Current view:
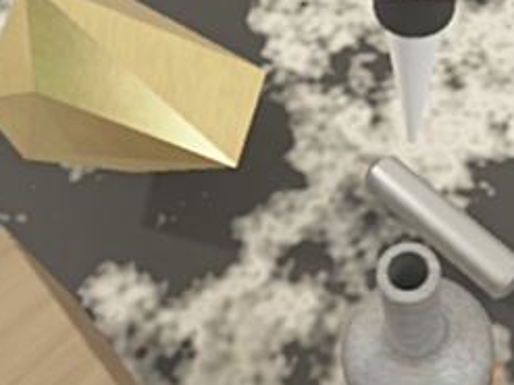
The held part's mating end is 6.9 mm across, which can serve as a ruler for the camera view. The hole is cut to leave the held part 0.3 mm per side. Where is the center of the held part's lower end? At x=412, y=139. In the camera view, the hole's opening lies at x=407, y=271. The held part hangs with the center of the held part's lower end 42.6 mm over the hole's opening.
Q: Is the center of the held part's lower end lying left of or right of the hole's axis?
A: right
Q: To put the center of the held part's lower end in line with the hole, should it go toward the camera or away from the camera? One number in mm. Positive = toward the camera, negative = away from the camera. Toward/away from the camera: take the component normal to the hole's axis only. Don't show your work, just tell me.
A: 1.4
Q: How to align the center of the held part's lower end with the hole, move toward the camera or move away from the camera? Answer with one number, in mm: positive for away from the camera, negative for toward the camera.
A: -1.4
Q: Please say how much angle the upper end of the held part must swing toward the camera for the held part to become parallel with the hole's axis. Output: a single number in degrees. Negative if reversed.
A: -2
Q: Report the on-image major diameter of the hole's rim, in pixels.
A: 43
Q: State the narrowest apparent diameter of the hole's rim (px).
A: 40
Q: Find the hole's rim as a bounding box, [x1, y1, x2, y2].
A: [386, 251, 429, 291]
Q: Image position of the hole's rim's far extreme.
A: x=405, y=251
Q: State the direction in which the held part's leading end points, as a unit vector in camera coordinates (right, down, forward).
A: [-0.06, 0.51, 0.86]
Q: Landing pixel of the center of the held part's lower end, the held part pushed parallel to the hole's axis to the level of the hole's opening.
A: x=423, y=261
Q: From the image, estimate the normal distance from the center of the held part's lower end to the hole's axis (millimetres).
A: 3.2
